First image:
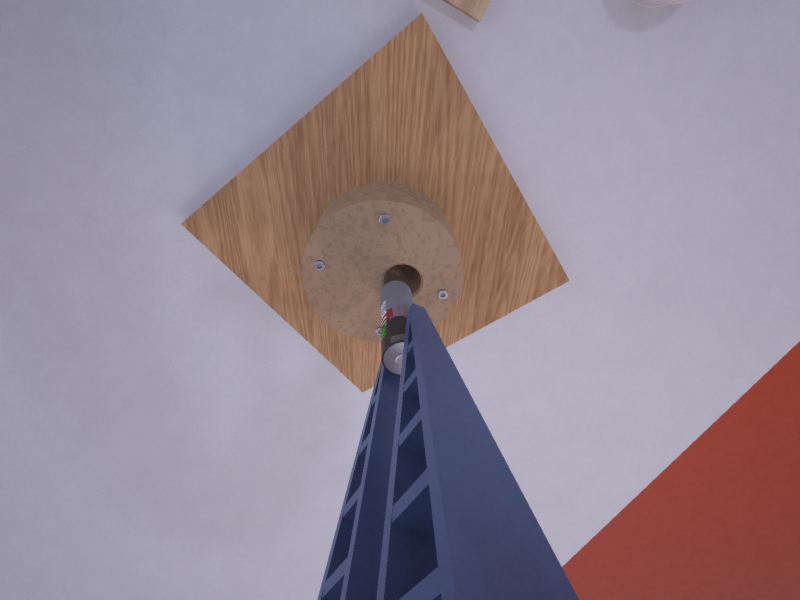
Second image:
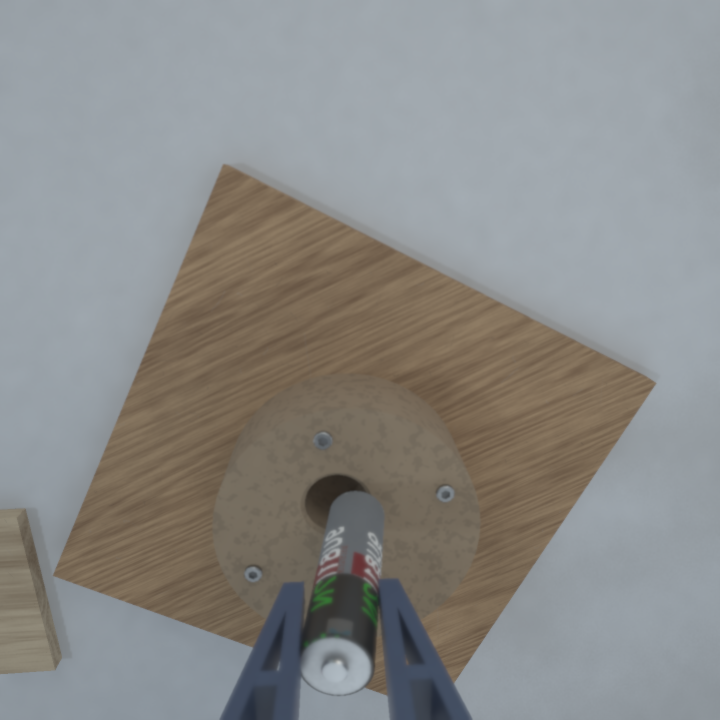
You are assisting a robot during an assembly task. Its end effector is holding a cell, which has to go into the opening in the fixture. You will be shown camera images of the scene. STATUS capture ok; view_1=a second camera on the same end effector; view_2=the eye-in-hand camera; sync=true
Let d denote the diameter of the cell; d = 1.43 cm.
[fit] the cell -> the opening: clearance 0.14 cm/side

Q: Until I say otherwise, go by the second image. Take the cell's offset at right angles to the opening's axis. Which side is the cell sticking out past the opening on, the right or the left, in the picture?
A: right
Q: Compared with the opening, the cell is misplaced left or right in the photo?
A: Right
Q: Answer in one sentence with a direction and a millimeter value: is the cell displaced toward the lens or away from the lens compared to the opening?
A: It is displaced 0.8 mm away from the lens.
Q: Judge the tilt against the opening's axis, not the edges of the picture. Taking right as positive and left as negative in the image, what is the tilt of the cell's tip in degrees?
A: 7°
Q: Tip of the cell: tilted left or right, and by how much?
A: Right by 7°
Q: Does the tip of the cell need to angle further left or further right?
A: Further left
